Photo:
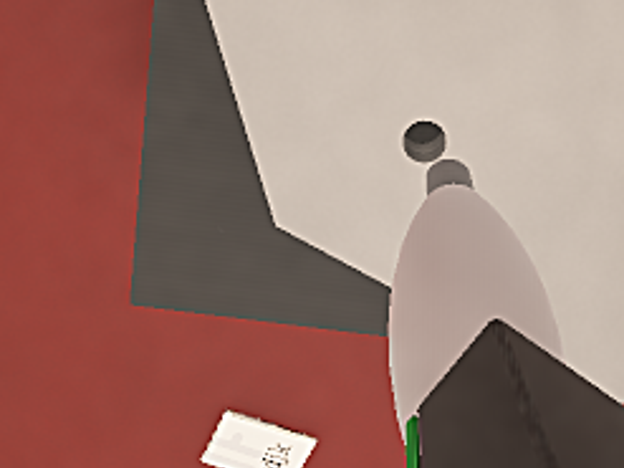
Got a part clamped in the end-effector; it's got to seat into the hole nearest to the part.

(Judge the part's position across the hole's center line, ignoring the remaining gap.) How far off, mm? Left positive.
-2 mm

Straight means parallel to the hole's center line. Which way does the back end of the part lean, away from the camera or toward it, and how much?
Away from the camera, 5 degrees.

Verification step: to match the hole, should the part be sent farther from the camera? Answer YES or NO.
YES

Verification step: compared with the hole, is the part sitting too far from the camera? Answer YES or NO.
NO
